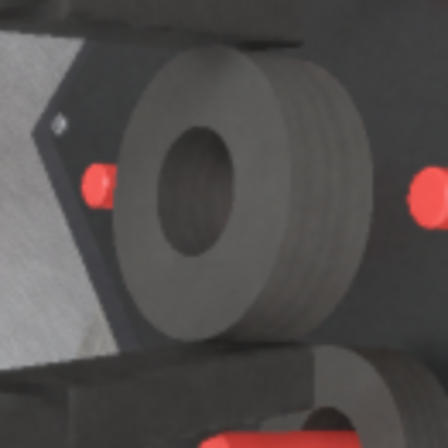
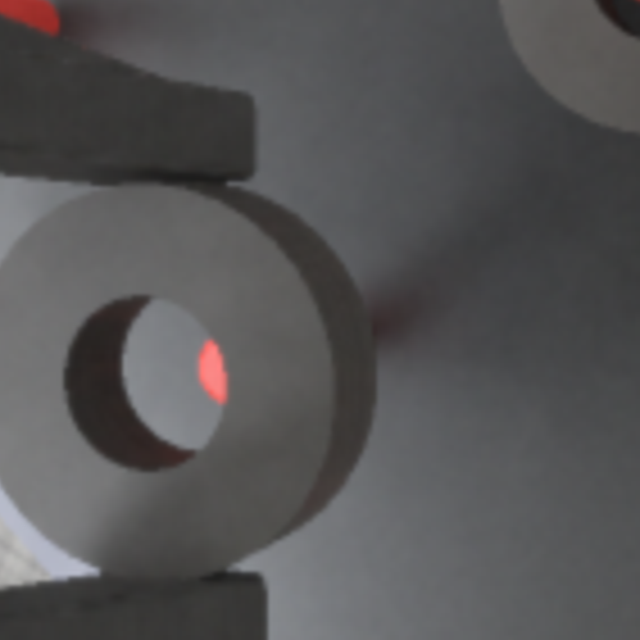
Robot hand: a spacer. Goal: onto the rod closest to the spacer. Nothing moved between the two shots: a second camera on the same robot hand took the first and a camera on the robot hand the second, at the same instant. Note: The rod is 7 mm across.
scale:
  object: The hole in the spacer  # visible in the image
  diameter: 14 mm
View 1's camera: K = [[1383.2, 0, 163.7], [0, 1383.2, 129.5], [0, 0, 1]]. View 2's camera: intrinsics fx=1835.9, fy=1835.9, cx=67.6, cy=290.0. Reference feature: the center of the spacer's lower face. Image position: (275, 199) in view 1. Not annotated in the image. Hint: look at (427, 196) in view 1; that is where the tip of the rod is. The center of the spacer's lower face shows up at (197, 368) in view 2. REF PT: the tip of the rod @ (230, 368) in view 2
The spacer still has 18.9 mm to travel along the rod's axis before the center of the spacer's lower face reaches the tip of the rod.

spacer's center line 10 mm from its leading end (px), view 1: (204, 191)
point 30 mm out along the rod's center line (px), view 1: (223, 171)
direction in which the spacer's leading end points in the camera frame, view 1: [0.81, 0.11, 0.57]
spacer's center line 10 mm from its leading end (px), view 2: (149, 382)
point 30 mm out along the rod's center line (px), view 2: (93, 408)
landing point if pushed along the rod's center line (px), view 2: (275, 347)
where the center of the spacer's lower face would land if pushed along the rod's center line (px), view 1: (398, 213)

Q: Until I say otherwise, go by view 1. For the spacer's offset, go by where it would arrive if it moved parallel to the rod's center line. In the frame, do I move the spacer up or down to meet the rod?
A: up

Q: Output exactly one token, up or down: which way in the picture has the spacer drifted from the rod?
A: down

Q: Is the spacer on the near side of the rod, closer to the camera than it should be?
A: No

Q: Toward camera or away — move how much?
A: 4.5 mm toward the camera.
